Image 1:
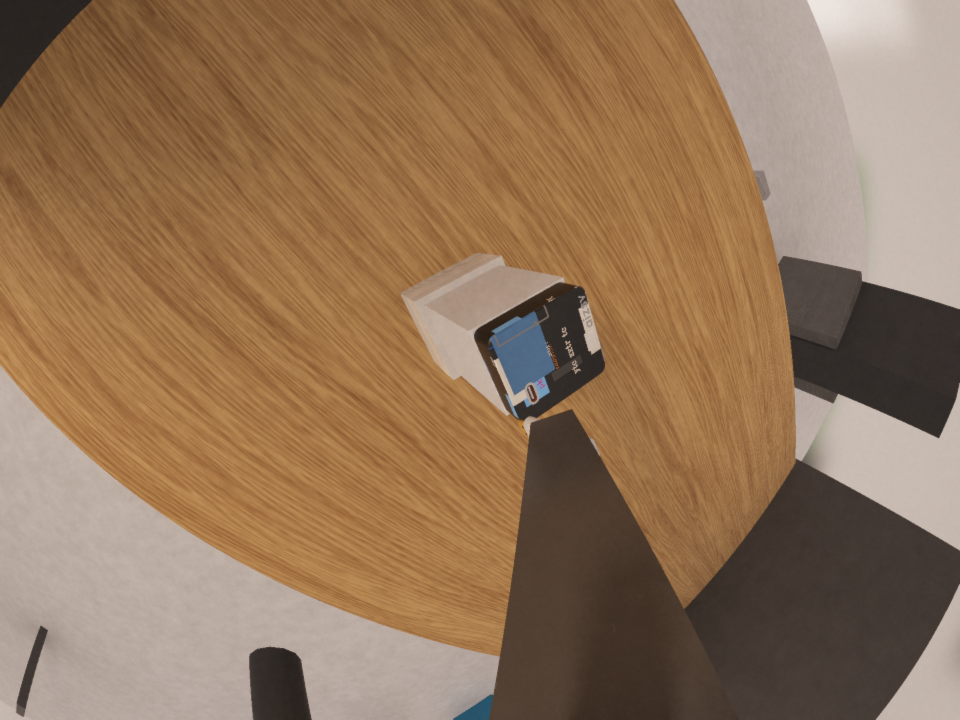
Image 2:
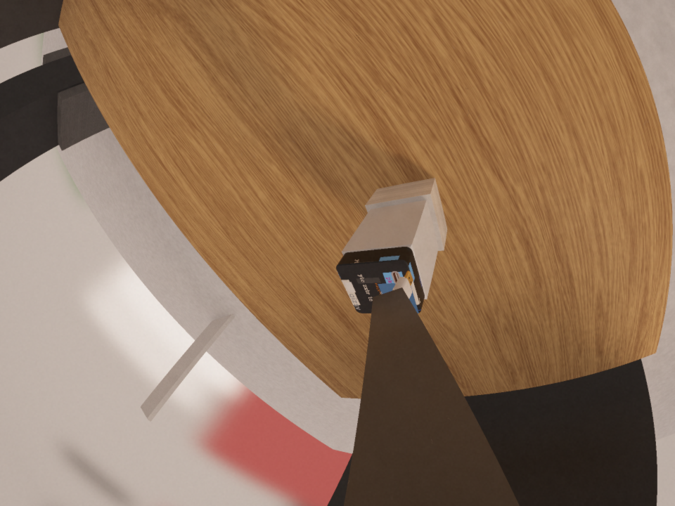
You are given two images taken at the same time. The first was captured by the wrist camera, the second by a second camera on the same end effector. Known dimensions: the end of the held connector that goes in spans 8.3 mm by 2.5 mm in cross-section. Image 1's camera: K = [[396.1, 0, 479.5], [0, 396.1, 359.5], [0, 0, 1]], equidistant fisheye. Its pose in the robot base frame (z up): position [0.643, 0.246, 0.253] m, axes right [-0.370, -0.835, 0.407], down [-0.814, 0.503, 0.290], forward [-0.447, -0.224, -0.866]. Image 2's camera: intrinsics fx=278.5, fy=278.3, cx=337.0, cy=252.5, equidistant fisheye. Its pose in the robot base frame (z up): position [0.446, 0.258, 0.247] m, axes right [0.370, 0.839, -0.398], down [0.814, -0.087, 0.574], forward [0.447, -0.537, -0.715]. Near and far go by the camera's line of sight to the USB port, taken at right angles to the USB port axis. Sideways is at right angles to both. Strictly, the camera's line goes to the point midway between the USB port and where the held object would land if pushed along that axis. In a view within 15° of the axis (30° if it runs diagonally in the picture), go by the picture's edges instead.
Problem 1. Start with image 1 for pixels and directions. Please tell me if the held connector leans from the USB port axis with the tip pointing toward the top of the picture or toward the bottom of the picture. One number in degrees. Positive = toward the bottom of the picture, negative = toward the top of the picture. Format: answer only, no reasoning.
+12
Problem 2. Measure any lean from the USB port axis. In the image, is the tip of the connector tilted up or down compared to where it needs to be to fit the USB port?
down
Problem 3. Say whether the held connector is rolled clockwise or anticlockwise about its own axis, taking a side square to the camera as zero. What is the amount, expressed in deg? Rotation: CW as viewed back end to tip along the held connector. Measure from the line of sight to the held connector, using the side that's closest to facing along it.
Clockwise, 35°
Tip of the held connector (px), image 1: (522, 427)
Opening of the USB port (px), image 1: (532, 393)
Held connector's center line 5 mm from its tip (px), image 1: (529, 429)
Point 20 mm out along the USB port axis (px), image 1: (558, 411)
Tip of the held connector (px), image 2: (410, 275)
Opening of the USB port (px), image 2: (396, 278)
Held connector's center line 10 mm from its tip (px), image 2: (403, 288)
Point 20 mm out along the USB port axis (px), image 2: (387, 300)
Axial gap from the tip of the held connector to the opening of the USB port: 7 mm
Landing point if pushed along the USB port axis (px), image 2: (412, 268)
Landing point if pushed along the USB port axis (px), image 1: (514, 420)
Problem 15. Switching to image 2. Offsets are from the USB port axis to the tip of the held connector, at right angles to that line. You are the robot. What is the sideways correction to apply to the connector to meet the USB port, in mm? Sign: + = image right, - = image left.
-7 mm
